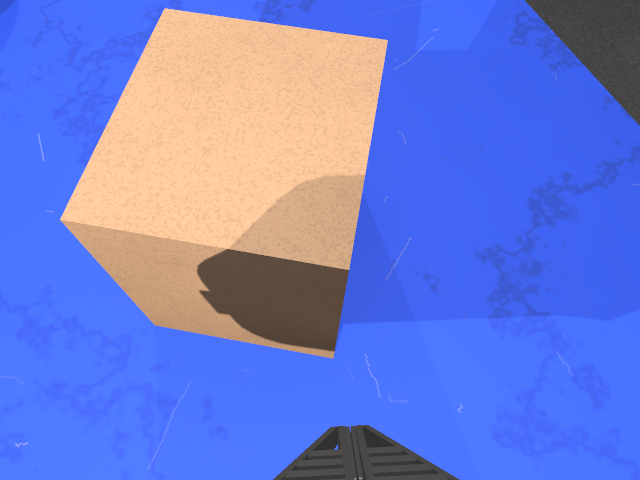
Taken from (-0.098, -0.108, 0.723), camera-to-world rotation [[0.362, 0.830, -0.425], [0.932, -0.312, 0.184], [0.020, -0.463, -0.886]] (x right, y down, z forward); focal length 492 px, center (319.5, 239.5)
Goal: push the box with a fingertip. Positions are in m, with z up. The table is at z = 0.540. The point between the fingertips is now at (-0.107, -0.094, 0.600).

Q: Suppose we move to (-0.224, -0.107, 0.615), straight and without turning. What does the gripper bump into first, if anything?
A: The box

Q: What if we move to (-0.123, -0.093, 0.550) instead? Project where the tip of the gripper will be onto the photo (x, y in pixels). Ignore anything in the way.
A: (323, 401)

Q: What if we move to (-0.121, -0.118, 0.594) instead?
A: (238, 418)

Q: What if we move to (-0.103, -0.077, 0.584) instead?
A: (410, 432)

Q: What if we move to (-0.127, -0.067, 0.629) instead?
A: (443, 271)

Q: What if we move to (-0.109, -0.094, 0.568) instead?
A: (339, 440)

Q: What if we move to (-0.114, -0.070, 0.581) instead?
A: (413, 383)

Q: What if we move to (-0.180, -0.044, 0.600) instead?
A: (406, 142)
